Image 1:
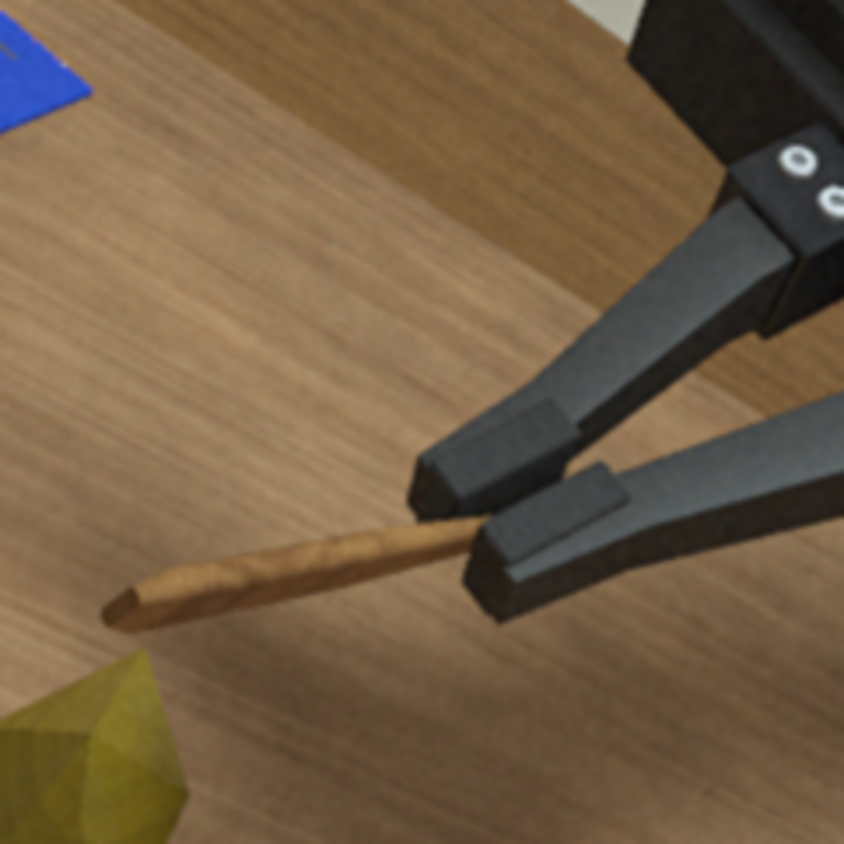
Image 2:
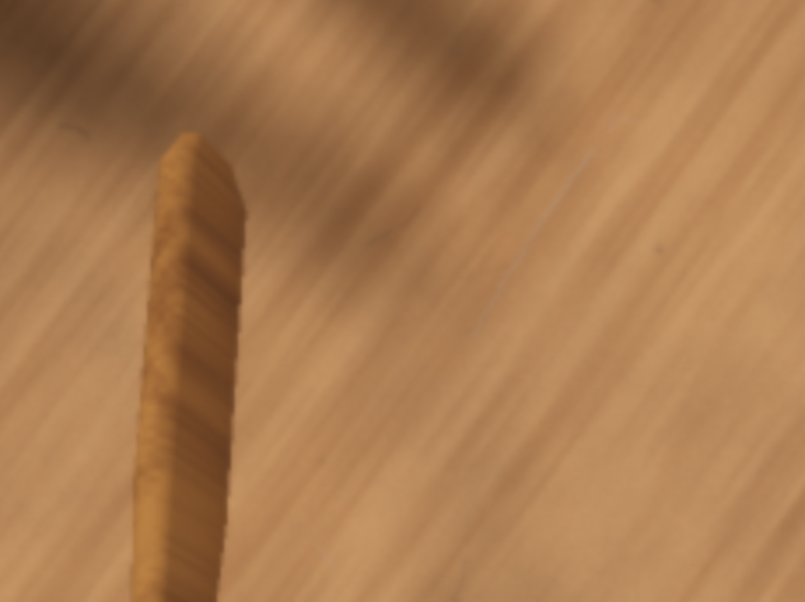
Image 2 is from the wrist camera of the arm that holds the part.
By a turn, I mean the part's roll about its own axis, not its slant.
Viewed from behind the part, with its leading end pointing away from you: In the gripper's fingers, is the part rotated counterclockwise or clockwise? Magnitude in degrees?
16° counterclockwise
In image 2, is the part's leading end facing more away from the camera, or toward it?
Away
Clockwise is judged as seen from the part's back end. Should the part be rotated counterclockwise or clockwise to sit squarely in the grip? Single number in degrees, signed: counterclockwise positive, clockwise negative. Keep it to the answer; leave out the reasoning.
-16
